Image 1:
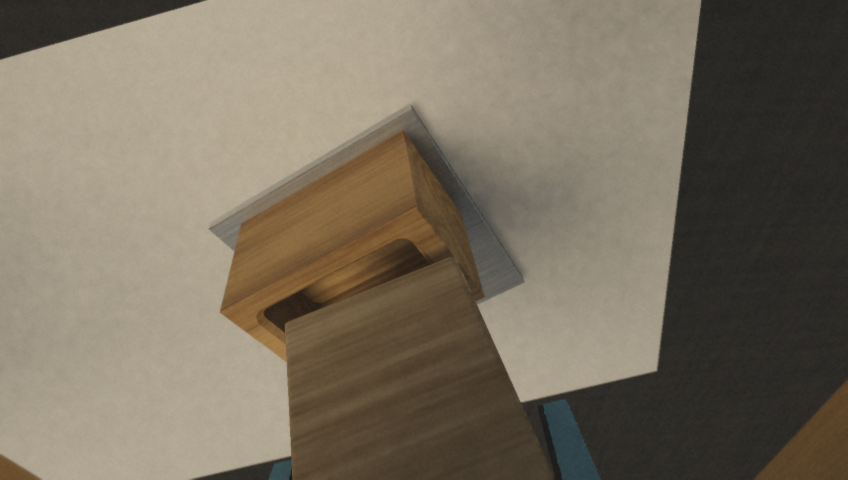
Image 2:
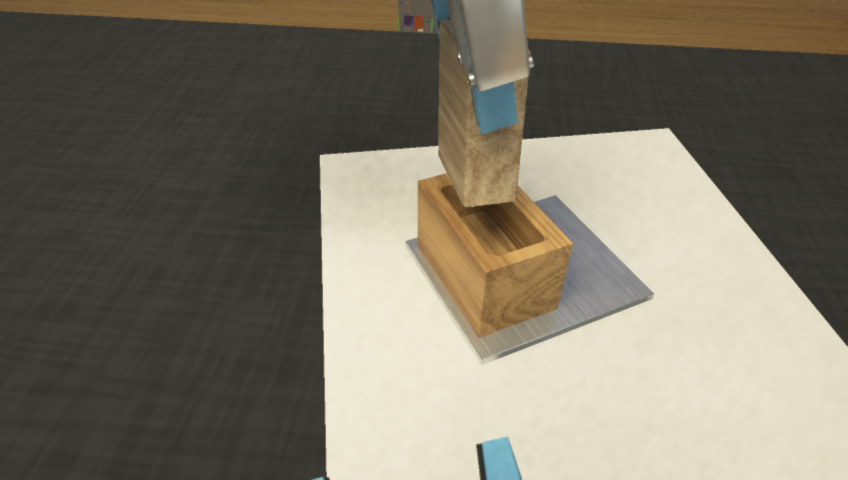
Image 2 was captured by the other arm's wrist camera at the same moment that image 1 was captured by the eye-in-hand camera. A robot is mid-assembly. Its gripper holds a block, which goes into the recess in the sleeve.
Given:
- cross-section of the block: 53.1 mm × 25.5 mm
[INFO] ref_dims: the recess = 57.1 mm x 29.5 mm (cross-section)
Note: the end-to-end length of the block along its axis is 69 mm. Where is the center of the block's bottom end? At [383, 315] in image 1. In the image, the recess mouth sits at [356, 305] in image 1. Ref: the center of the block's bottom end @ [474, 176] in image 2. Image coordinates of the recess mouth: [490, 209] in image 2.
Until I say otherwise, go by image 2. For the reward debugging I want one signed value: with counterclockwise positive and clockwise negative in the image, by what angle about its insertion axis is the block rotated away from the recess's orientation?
-13°
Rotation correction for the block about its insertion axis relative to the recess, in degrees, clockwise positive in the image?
-13
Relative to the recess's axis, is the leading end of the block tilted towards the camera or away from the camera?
Towards
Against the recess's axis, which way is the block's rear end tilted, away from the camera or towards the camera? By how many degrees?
Away, 7°
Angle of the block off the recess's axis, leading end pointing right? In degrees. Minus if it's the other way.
1
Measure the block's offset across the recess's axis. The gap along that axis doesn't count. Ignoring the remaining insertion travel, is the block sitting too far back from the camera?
Yes.
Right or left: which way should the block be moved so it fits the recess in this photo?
right
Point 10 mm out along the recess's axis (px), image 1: [356, 328]
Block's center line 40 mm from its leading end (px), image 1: [412, 433]
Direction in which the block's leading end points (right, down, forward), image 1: [-0.24, -0.61, 0.75]
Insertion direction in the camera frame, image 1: [-0.12, -0.64, 0.76]
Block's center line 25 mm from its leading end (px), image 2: [477, 130]
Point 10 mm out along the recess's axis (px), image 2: [492, 193]
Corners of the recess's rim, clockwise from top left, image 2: [438, 185], [488, 171], [547, 236], [493, 254]
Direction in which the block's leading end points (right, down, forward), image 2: [0.01, 0.82, 0.58]
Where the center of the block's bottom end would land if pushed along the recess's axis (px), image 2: [473, 197]
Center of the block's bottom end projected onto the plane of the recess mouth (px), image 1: [380, 284]
